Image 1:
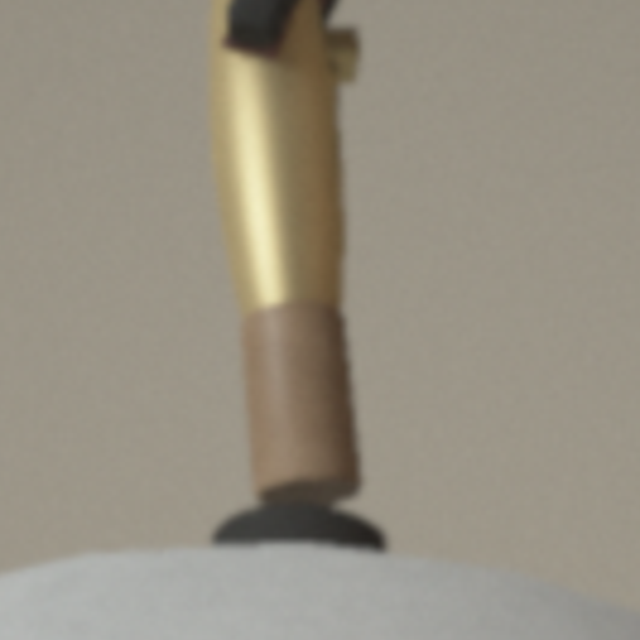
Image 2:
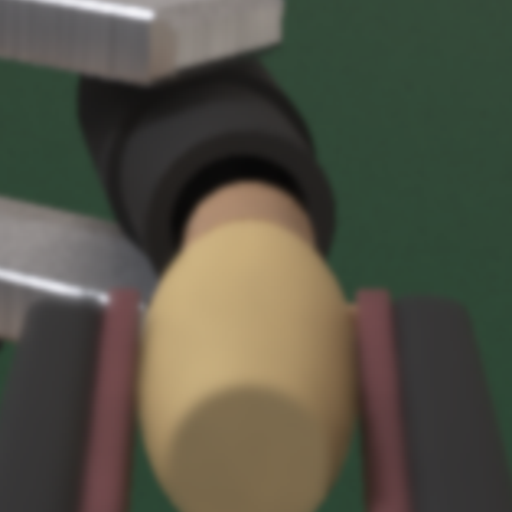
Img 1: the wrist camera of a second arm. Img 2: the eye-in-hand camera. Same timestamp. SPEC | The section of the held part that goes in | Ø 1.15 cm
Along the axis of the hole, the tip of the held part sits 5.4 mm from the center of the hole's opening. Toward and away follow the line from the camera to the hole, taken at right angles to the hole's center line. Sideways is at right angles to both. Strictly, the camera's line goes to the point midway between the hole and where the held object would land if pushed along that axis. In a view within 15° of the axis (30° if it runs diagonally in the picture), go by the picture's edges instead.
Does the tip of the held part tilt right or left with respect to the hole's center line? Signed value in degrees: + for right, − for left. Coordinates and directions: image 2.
4.6
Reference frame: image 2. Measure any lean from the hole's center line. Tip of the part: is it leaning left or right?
Right.
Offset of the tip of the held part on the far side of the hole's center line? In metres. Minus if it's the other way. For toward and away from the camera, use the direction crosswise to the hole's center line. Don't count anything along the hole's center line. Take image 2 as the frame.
0.001
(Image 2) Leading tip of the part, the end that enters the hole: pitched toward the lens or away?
Away
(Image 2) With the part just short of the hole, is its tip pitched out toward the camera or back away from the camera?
Back away from the camera
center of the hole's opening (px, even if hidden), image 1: x=300, y=540
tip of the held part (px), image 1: x=308, y=494
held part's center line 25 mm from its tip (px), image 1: x=289, y=281
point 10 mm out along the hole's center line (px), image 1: x=303, y=455
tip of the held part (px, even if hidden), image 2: x=249, y=247
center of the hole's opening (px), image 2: x=240, y=223
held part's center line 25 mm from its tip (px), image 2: x=249, y=298
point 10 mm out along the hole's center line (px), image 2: x=258, y=254
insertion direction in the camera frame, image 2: [-0.22, -0.21, 0.95]
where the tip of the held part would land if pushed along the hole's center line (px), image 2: x=240, y=230
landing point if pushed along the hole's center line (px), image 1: x=306, y=540
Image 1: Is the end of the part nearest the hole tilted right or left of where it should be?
right
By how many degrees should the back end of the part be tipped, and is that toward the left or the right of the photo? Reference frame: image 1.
6.9°, toward the right.
